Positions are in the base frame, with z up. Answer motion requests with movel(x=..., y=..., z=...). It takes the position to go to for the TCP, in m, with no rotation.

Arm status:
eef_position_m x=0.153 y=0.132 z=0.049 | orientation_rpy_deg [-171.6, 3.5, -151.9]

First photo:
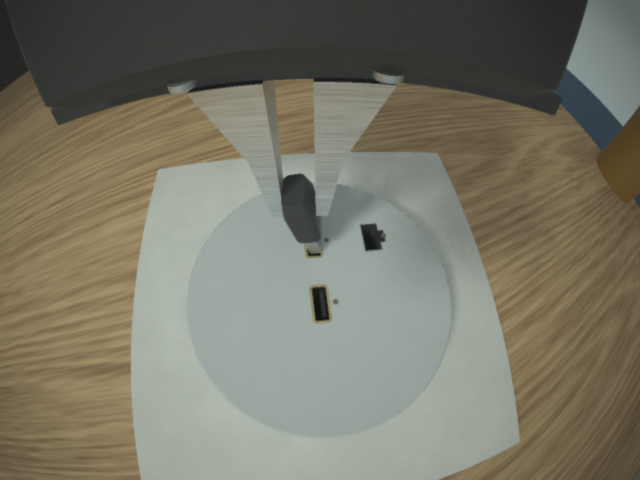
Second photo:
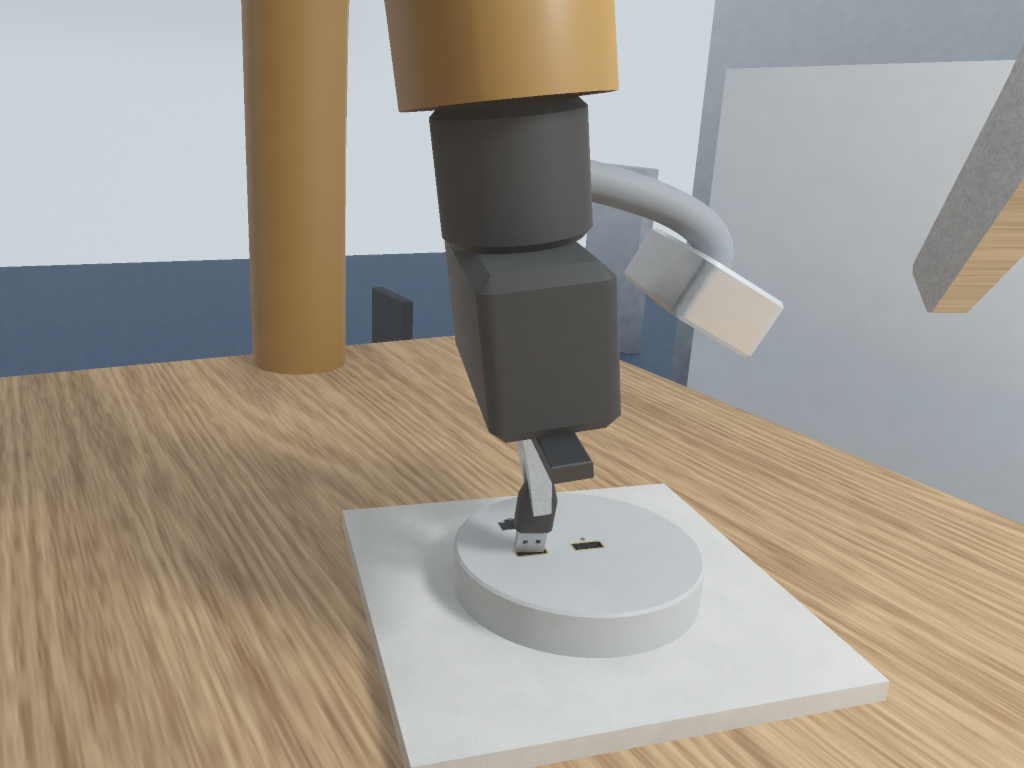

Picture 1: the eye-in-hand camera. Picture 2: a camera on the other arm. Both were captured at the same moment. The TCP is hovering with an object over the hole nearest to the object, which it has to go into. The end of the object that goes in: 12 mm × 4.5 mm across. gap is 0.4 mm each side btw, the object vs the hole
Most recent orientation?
[-171.6, 3.5, -151.9]
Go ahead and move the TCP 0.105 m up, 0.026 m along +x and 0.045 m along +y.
movel(x=0.179, y=0.177, z=0.154)
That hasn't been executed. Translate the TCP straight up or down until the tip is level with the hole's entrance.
movel(x=0.153, y=0.132, z=0.048)
